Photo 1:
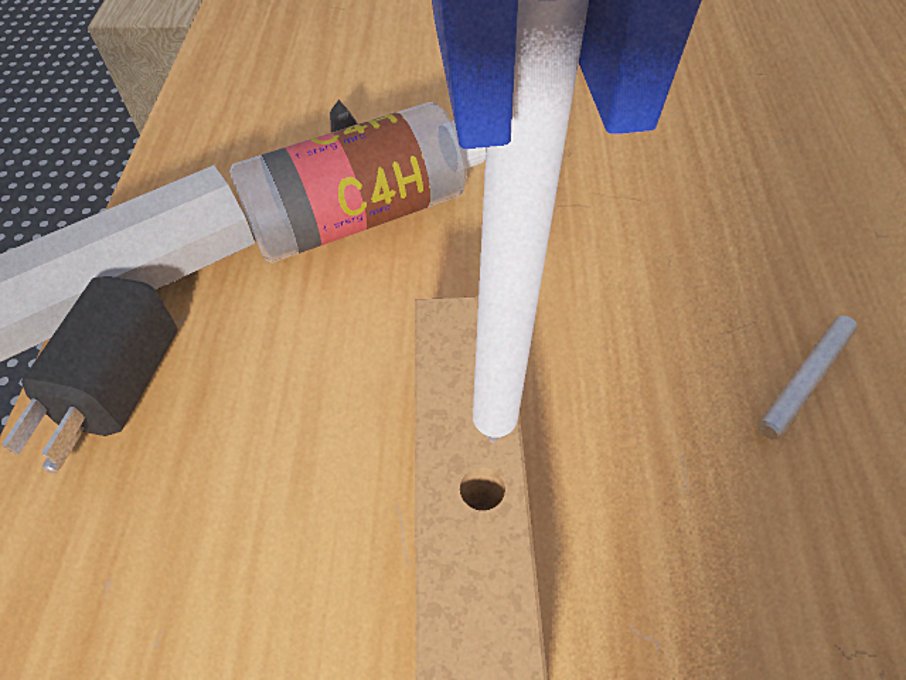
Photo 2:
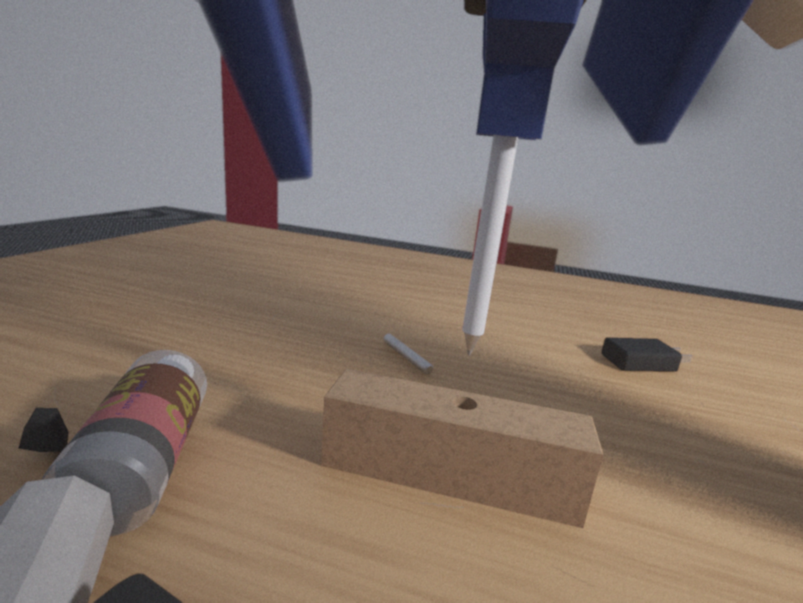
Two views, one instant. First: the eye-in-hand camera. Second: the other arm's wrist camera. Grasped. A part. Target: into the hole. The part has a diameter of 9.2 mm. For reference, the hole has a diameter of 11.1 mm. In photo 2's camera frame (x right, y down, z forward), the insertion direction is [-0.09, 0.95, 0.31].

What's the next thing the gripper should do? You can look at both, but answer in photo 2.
Move the part 0.0014 m right and 0.0021 m to the near side. Then slide it straight in.
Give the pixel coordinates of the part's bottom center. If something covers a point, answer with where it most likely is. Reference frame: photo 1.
[492, 440]
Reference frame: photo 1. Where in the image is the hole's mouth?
[482, 488]
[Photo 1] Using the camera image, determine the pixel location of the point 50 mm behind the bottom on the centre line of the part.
[508, 299]
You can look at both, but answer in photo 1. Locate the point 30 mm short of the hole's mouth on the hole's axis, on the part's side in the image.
[484, 431]
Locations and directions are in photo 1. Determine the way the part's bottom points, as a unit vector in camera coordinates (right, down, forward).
[0.00, 0.56, 0.83]
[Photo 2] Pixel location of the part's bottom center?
[468, 355]
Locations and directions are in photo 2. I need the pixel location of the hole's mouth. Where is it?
[465, 403]
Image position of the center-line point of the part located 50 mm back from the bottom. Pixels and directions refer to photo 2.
[487, 242]
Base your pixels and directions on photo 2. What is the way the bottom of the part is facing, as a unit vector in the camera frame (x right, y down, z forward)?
[-0.11, 0.95, 0.30]
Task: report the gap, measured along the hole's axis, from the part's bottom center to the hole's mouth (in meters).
0.0224 m
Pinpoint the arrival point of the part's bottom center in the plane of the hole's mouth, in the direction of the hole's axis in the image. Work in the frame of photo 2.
[462, 400]
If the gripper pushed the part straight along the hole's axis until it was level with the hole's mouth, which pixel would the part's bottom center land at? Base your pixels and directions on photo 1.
[490, 482]
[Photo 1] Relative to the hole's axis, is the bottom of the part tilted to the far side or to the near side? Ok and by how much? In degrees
Far side, 1 deg
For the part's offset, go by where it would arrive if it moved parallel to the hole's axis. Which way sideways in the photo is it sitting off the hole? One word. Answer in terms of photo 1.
right
